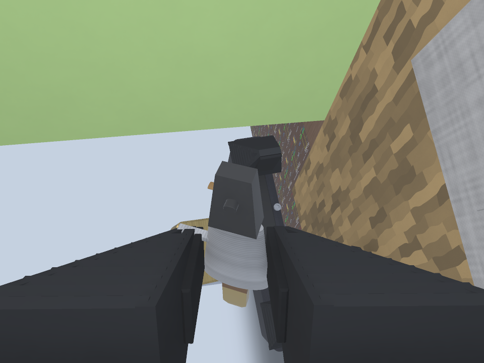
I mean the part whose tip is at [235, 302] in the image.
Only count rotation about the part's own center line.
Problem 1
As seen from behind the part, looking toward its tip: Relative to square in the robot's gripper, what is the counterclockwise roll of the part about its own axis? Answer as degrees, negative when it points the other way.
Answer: -18
